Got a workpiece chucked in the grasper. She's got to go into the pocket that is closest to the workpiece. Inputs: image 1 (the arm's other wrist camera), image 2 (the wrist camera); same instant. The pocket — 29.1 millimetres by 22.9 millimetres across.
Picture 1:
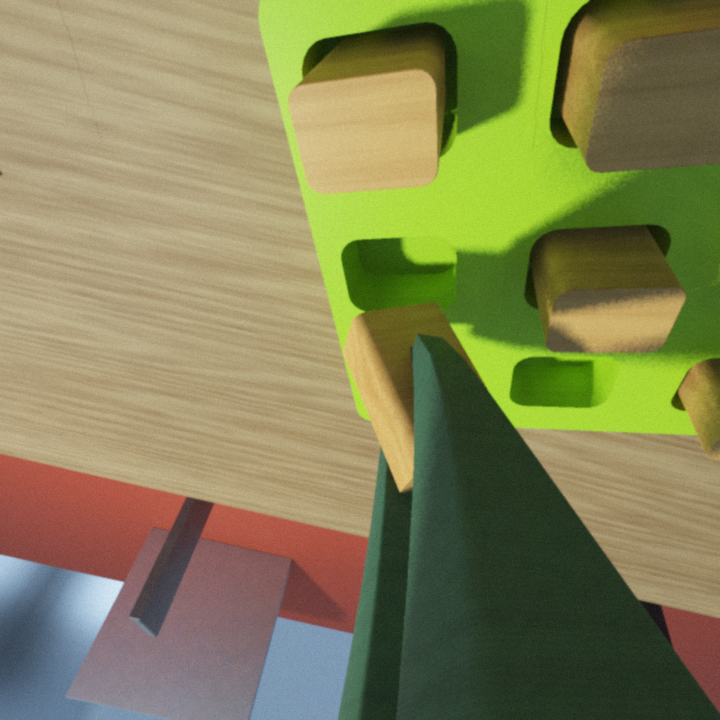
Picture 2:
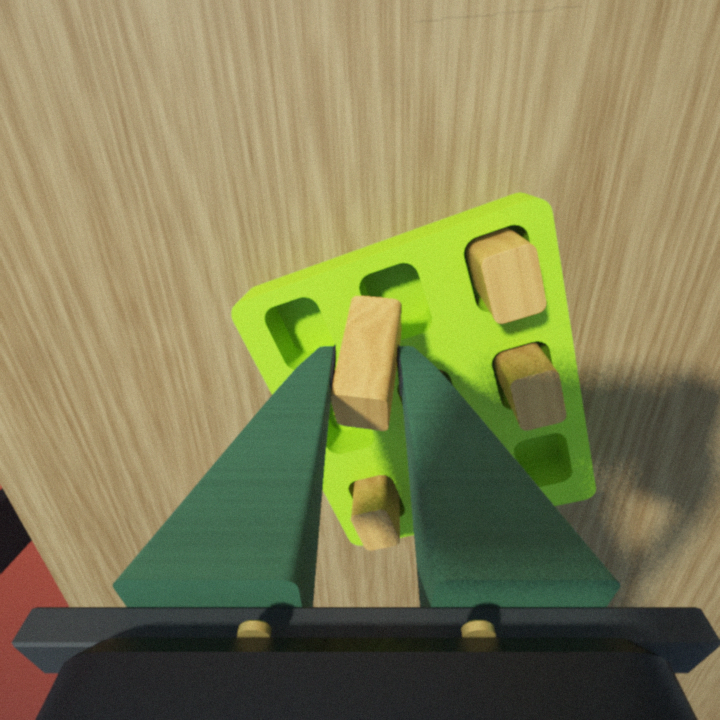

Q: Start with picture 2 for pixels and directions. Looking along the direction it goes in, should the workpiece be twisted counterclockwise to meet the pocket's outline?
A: Yes.
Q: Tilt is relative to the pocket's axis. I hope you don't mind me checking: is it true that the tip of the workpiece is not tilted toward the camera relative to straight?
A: No
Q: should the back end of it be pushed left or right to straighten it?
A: right
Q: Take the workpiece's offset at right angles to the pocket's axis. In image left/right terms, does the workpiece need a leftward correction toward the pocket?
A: No
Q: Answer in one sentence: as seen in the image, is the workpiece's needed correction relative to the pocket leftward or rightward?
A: Its needed correction is rightward.
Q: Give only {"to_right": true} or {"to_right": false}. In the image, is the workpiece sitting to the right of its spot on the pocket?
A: {"to_right": false}
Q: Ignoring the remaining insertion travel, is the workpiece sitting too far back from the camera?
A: Yes.
